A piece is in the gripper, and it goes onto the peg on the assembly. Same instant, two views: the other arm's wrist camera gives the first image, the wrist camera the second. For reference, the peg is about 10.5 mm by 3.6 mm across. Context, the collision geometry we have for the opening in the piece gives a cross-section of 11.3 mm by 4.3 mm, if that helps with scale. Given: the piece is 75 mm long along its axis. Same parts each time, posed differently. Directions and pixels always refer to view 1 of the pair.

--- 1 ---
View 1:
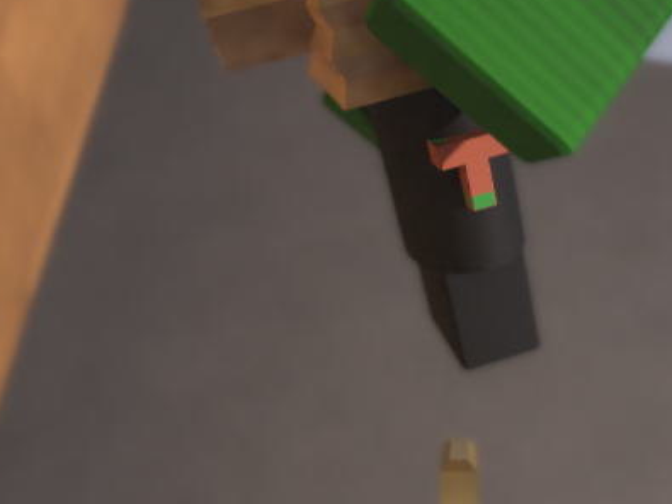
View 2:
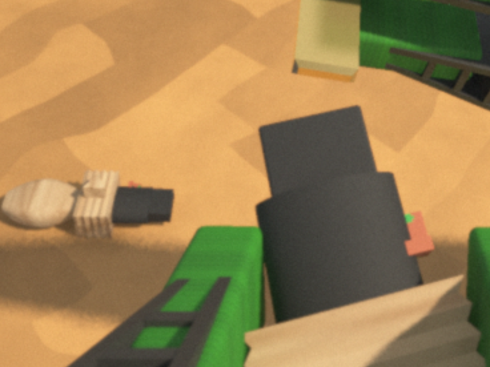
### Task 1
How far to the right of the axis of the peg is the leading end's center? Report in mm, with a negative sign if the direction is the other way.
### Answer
2.4
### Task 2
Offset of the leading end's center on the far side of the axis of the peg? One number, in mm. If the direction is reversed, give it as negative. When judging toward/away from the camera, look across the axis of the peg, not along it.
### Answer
2.0
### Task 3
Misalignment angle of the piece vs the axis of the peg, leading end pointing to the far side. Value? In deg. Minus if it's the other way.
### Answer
18.4
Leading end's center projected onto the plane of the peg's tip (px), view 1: [481, 443]

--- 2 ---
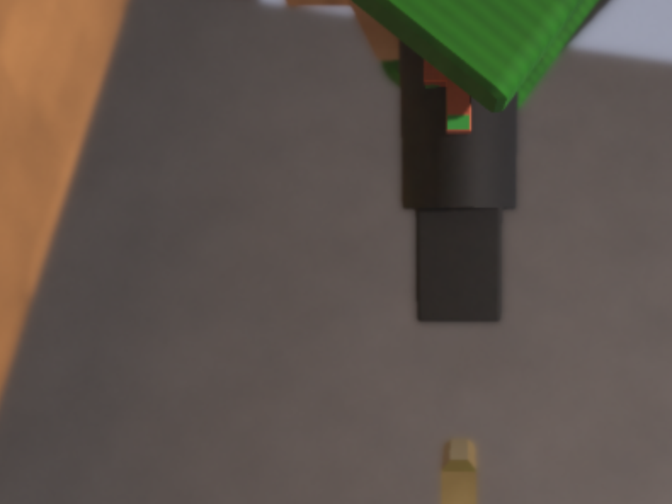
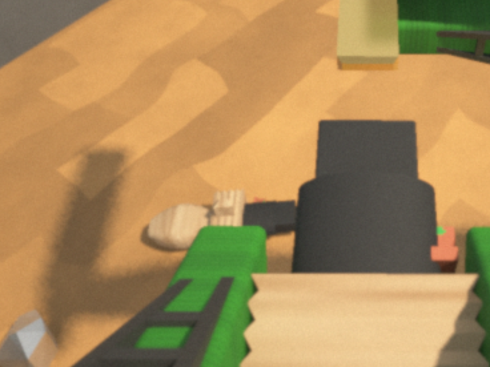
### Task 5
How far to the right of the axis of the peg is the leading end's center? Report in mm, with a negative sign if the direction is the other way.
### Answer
0.0
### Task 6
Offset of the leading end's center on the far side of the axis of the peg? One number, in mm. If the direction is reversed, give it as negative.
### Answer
0.0
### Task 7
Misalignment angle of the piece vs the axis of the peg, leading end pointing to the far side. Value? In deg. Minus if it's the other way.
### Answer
0.0
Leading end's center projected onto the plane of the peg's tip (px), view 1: [459, 448]

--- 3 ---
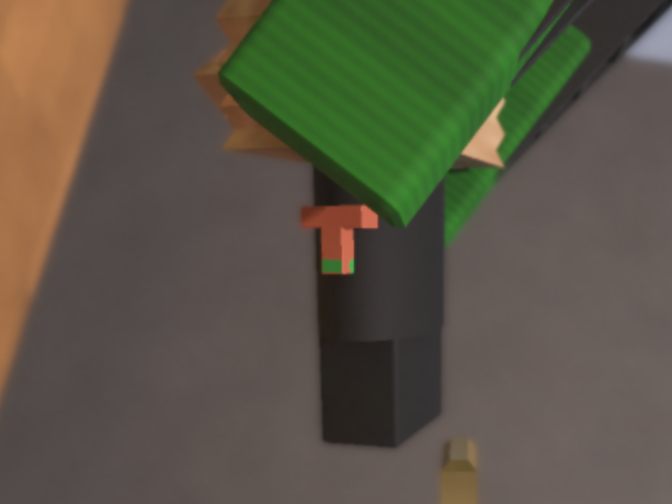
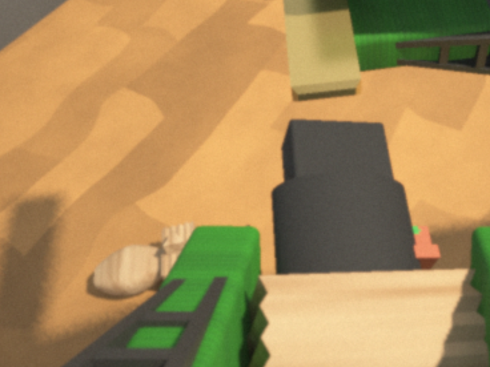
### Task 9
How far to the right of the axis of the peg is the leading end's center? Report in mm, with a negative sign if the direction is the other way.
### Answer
-7.5
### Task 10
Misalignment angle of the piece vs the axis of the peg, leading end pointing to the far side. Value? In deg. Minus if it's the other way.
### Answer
0.0
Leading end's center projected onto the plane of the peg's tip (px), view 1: [386, 448]

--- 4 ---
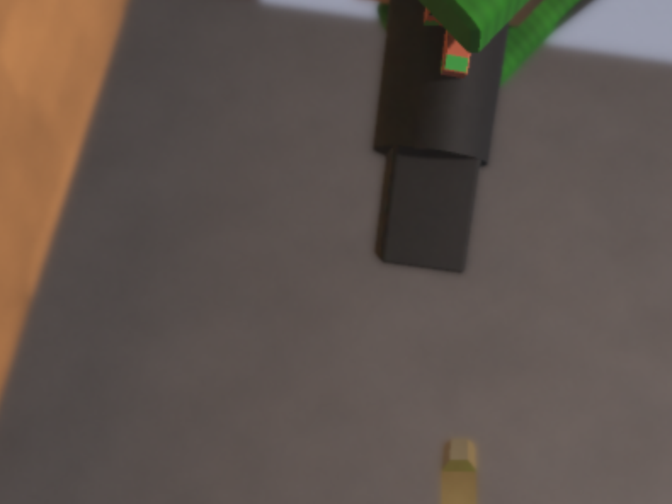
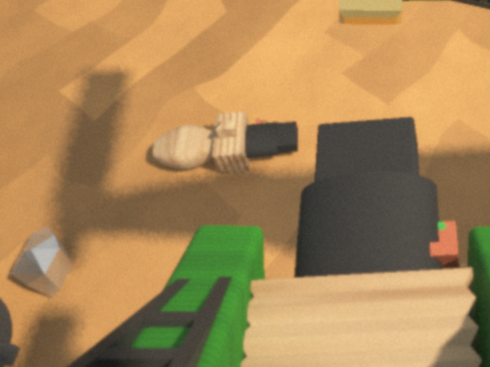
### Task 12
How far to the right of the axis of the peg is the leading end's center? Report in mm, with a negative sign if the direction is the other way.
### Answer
-4.3
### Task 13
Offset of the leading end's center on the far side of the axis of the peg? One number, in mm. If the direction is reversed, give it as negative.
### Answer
0.3
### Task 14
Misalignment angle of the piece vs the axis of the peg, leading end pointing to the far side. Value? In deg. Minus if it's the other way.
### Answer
-0.1
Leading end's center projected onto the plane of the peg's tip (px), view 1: [417, 447]
